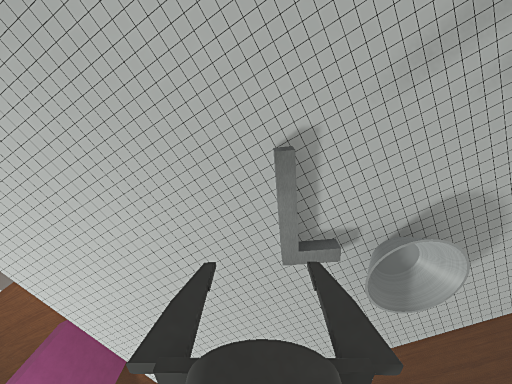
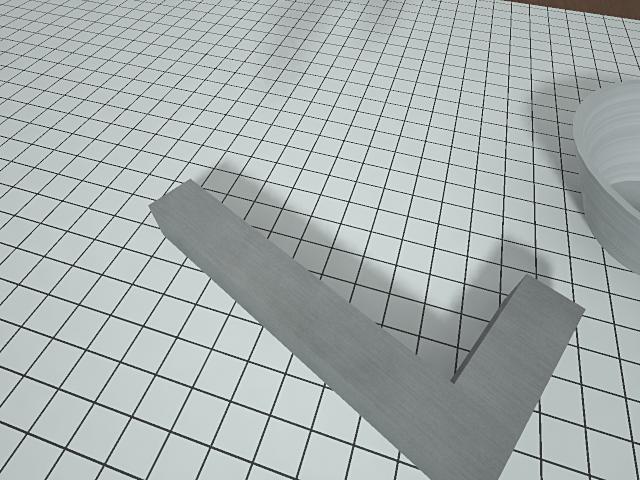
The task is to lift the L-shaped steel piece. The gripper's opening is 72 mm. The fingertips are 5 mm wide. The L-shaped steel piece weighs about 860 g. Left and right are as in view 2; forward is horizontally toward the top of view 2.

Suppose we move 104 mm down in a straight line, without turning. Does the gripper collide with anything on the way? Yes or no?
Yes
